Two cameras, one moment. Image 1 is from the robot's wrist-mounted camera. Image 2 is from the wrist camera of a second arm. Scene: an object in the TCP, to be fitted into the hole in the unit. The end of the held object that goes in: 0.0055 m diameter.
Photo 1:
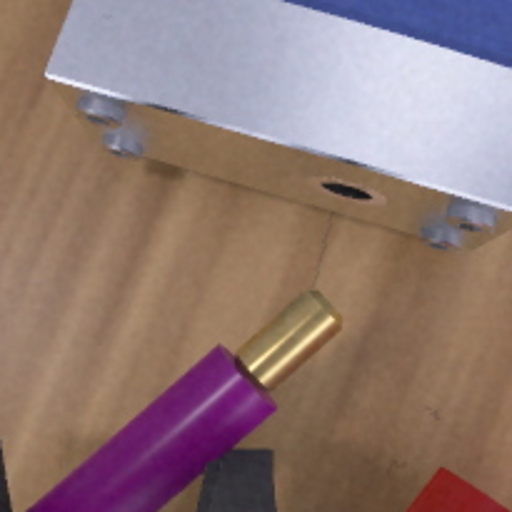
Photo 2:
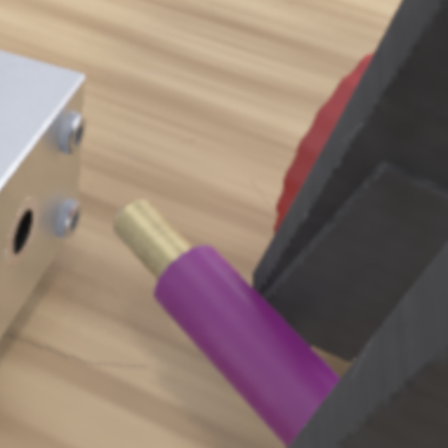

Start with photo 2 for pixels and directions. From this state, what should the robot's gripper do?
Tilt the object's back end 25 degrees up in the image and 21 degrees away from the camera, pivoting on its tip. Shift the object 6 mm down in the image and 4 mm away from the camera. Then guide it straight in.
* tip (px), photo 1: (330,303)
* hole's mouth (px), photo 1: (346,191)
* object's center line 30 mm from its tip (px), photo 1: (111,494)
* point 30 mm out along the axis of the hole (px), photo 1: (271,453)
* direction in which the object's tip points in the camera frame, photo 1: [0.74, -0.66, 0.09]
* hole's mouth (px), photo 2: (22,231)
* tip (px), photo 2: (128,213)
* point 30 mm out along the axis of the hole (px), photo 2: (255,309)
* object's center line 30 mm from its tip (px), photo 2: (299,397)
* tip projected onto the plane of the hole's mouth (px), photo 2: (27,181)
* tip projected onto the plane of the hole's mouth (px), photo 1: (364,179)

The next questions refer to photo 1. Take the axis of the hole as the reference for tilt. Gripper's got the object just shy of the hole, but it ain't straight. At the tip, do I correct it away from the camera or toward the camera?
Away
